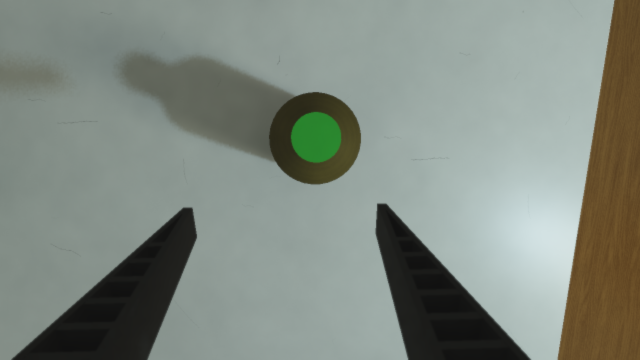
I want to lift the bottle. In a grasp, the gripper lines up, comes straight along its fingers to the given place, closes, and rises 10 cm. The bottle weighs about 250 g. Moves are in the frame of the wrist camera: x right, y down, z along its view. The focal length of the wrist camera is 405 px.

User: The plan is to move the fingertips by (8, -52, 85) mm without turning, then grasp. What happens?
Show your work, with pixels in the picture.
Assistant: Open fingertips: (252, 121) and (369, 119)
Their height above the table: 131 mm
Way in: clear.
The fingers overlap it by 23 mm from their tips.
Width at the pads: 27 mm
Once gripped, the pads press on it head-on.
Weight: about 250 g
Center of mass: (314, 139)
The pads can hold that.
Answer: It's held firmly, and lifts cleanly.
